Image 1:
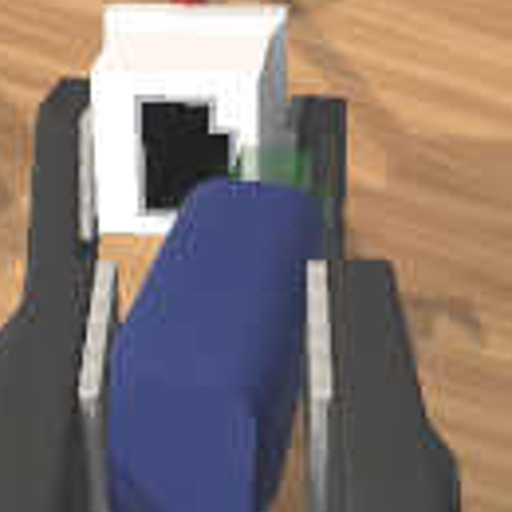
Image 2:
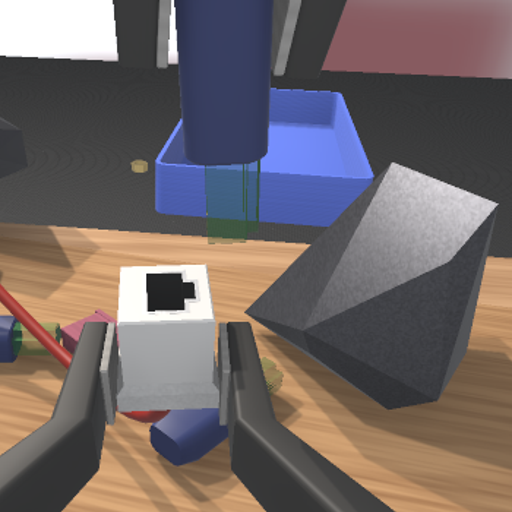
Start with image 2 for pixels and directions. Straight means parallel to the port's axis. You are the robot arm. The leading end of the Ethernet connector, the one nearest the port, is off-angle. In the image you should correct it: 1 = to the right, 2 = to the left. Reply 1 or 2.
2
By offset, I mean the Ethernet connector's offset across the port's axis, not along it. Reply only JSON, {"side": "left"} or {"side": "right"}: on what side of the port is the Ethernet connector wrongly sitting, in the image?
{"side": "right"}
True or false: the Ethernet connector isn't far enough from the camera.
False
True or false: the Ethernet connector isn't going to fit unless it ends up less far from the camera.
True
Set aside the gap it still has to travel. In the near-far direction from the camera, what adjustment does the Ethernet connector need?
Move it nearer the camera.
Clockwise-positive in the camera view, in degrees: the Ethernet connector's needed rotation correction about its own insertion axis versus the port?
-4°
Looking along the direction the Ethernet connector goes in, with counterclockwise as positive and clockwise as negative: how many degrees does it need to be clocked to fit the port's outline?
4°
